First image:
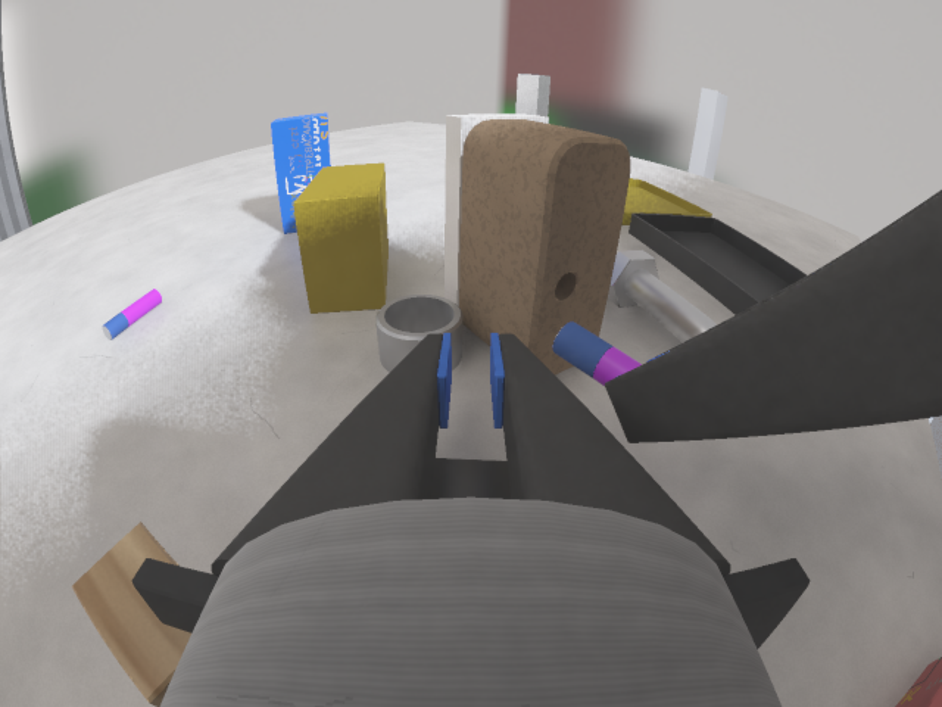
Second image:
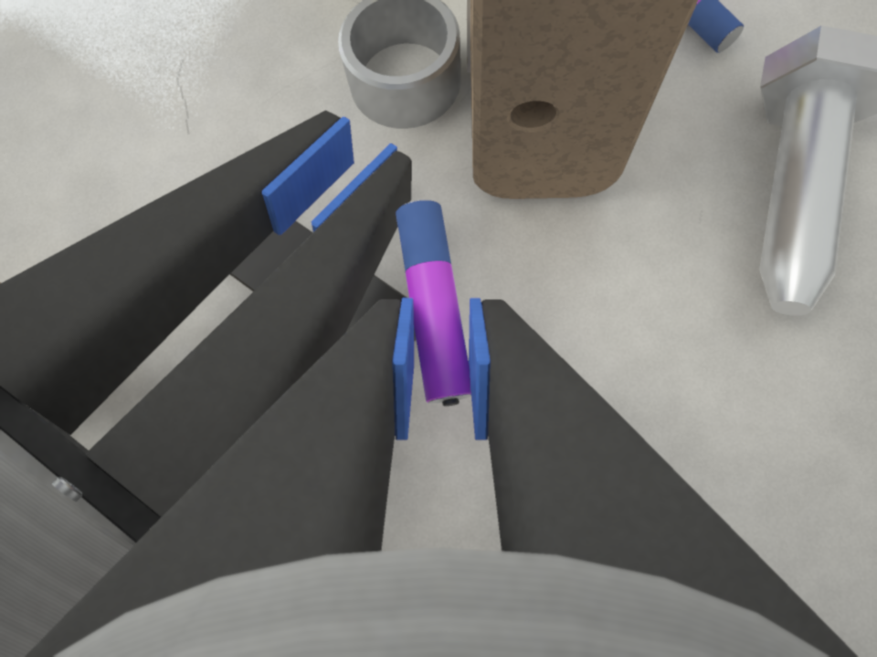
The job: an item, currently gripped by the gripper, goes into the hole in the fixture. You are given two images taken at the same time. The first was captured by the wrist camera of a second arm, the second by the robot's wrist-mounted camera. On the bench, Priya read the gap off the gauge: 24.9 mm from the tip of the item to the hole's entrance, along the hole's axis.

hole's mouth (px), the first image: (567, 287)
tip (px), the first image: (563, 336)
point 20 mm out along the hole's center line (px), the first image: (608, 312)
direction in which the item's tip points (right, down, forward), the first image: [-0.68, -0.51, 0.52]
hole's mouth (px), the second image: (533, 117)
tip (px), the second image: (418, 208)
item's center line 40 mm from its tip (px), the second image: (447, 380)
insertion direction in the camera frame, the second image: [0.00, -0.96, 0.29]
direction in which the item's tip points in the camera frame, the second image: [-0.16, -0.96, 0.21]
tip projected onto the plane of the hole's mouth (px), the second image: (419, 114)
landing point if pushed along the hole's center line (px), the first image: (509, 300)
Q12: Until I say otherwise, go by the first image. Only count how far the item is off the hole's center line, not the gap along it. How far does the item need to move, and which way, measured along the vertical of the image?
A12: 14.1 mm toward the top
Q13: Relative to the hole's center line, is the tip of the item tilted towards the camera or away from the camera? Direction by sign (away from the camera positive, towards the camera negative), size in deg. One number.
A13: -10
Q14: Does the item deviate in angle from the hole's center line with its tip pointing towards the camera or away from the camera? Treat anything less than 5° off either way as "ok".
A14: towards
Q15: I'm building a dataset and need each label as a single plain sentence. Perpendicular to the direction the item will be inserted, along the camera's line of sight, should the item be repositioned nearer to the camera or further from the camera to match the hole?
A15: It should be repositioned further from the camera.
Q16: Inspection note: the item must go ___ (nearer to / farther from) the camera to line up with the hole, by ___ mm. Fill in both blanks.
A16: Farther from, 23.4 mm
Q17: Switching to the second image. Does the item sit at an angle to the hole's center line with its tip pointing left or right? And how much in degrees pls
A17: left, 9°
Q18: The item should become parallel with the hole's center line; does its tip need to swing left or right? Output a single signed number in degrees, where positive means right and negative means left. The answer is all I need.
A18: 9
